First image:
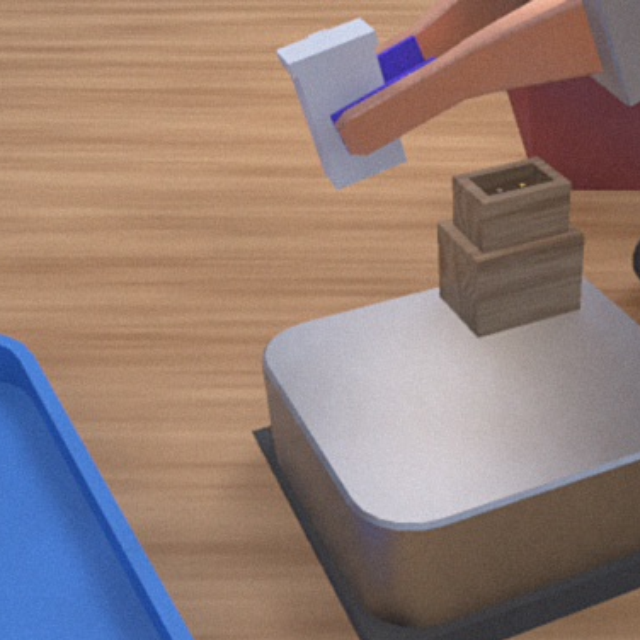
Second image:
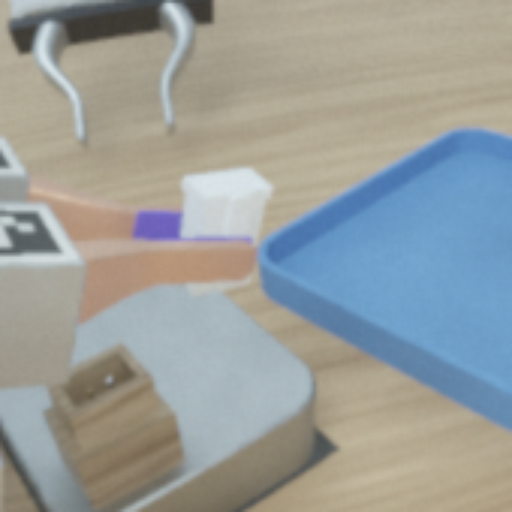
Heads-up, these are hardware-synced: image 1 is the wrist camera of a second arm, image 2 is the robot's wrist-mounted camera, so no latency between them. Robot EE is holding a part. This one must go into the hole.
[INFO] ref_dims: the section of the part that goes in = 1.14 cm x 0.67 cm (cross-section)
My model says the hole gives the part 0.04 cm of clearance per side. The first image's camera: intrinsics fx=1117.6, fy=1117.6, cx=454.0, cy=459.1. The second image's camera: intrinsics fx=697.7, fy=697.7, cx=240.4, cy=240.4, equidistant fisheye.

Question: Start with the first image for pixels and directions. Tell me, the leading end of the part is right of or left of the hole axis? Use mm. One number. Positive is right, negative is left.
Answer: -22.8

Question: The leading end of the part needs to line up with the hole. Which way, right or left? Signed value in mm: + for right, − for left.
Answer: 22.8

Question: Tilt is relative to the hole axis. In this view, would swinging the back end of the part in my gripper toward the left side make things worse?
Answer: Yes

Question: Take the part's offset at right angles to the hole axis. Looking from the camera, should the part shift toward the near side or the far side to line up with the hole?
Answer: Far side

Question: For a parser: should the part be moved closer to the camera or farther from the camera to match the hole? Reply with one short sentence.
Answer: It should be moved farther from the camera.

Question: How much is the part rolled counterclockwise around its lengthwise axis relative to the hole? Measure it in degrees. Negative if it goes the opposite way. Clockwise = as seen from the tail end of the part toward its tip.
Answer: -4

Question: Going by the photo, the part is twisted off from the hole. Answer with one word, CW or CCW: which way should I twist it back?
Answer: CCW
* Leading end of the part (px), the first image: [365, 168]
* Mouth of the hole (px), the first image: [511, 179]
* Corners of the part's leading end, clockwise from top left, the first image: [324, 174], [392, 147], [407, 161], [337, 190]
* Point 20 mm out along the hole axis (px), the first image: [513, 56]
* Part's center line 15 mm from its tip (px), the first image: [335, 73]
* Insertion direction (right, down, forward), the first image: [0.02, 0.77, 0.63]
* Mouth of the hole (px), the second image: [97, 379]
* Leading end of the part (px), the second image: [212, 280]
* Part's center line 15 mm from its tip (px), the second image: [224, 207]
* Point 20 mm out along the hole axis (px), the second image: [72, 290]
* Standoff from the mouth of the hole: 7.9 mm
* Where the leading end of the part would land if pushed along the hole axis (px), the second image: [216, 313]
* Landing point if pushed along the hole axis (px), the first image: [369, 215]

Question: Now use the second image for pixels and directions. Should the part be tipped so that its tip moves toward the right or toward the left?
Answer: Its tip should move toward the right.

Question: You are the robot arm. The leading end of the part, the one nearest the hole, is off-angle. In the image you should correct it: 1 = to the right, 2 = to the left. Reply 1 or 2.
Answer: 1
